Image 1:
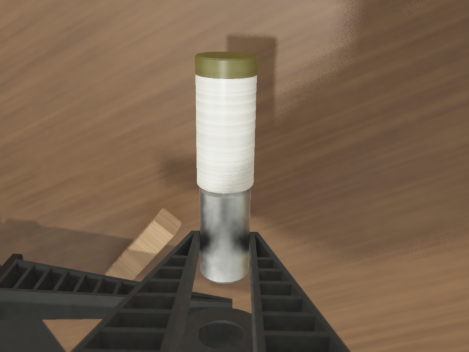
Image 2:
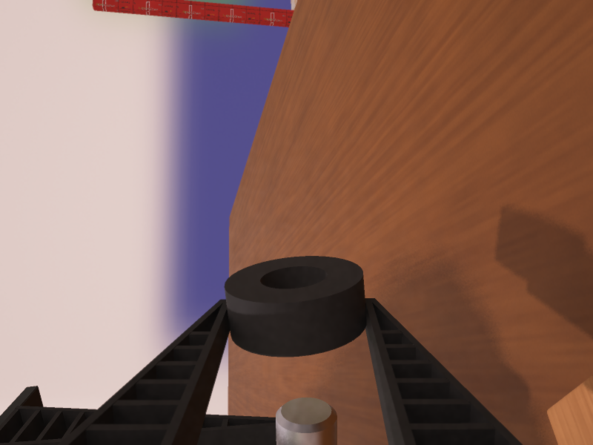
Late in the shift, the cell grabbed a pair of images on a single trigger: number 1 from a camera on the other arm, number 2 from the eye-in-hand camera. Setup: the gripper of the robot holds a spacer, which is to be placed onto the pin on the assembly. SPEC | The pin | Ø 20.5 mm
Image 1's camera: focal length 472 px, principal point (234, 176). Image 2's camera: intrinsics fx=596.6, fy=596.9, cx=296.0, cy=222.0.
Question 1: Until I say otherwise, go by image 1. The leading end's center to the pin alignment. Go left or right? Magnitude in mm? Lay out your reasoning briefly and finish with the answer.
Leading end at (221, 333), pin at (224, 272)
Gap along the axis ≈ 30.6 mm
Pushed straight on, it lands at (221, 274)
Its miss has a component of 2.8 px left
Scale that way ≈ 2.36 px/mm
Offset = 2.8 / 2.36 = 1.2 mm
=> 1.2 mm right

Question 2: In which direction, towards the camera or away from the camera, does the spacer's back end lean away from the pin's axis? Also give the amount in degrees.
4 degrees towards

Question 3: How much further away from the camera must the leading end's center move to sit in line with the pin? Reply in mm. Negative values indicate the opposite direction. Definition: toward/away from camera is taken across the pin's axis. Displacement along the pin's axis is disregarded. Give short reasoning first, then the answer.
Image 1: leading end at (221, 333), pin at (224, 272)
Image 2: leading end at (298, 326), pin at (306, 410)
Let g be the gap along the axis, d the offset away from image 1's camera, and s the offset to the right in image 1
s ≈ -1.2 mm
In image 1 it looks 26.9 mm out along the axis: 0.84 g - 0.54 d = 26.9
In image 2 it looks -2.0 mm across the axis (right is positive): 1.0 d + 0.05 s = -2.0
Solving: g = 30.8 mm, d = -1.9 mm
=> 1.9
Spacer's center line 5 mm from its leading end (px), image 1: (221, 343)
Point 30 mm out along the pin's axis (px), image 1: (223, 329)
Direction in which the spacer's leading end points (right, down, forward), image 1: [0.02, -0.96, -0.29]
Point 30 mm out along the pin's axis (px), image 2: (305, 326)
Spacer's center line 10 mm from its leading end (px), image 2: (295, 296)
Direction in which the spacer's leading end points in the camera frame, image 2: [0.09, 0.97, 0.23]
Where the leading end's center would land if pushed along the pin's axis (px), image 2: (300, 412)
